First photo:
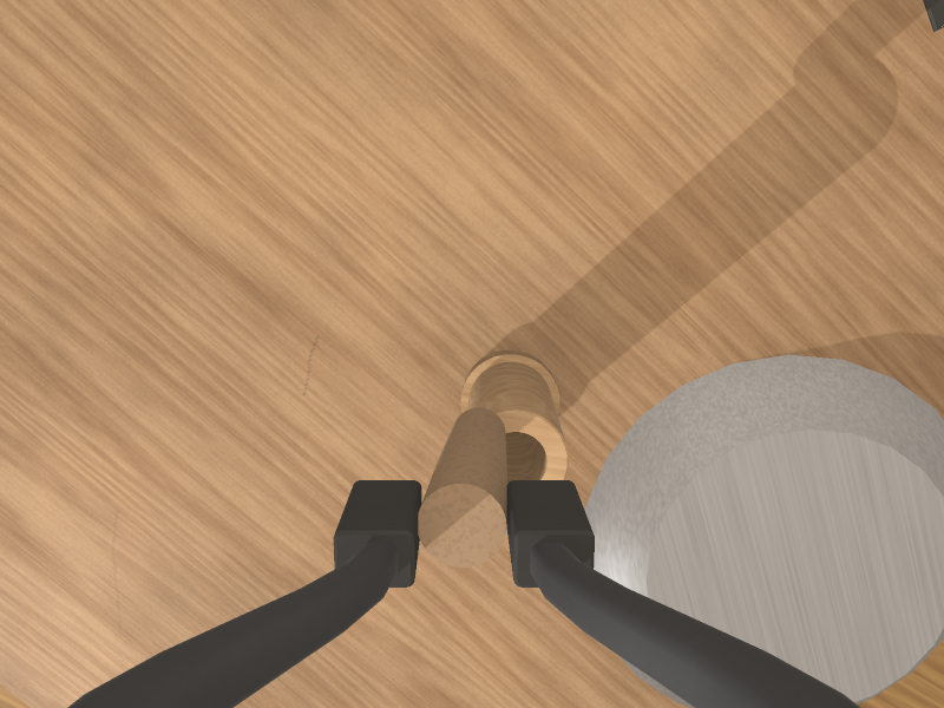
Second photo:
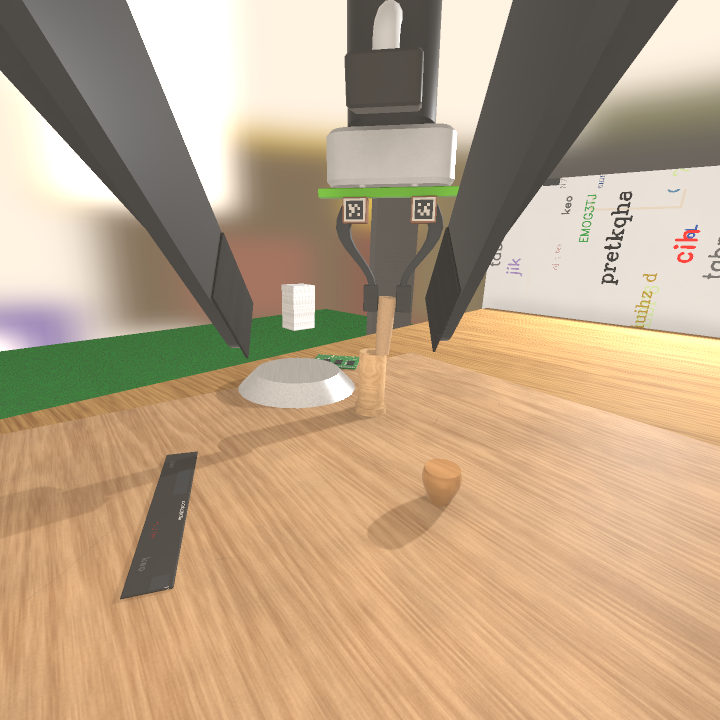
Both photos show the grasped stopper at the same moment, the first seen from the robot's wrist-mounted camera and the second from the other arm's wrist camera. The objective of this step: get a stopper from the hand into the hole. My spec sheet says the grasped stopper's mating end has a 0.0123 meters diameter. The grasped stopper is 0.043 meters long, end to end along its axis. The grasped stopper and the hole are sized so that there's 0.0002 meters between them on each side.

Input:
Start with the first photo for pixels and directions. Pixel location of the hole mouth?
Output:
x=515, y=462

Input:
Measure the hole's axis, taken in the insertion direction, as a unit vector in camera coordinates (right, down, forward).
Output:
[0.03, -0.21, 0.98]

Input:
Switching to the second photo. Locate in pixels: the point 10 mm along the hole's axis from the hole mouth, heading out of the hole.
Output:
x=373, y=339

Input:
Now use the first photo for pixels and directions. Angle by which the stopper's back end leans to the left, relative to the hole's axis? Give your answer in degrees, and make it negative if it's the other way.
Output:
2

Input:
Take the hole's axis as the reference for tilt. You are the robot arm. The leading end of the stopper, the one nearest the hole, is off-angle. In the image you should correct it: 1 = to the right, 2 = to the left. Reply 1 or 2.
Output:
2

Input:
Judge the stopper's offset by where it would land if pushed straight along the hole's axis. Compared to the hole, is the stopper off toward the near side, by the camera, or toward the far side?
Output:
Toward the near side, 6.5 mm.

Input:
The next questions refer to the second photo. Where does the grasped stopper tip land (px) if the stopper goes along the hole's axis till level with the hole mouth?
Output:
x=381, y=354

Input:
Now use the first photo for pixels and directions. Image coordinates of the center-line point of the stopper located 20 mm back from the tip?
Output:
x=472, y=468

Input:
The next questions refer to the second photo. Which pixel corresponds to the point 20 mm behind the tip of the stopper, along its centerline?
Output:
x=384, y=328

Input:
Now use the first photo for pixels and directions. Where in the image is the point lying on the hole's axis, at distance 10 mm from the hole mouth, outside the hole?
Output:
x=517, y=480

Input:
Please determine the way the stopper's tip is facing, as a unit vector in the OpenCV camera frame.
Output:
[0.08, -0.21, 0.97]

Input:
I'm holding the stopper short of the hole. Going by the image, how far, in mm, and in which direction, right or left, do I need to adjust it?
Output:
7.2 mm, right

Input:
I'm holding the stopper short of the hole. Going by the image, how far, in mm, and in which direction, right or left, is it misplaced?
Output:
7.2 mm, left

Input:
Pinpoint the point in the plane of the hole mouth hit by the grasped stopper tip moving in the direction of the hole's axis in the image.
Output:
x=479, y=432

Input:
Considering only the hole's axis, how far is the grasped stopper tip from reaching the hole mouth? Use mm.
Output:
0.6 mm

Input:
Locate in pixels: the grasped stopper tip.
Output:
x=479, y=433

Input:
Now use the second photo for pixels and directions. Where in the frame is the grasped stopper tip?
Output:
x=381, y=353

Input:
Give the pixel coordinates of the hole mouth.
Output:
x=373, y=351
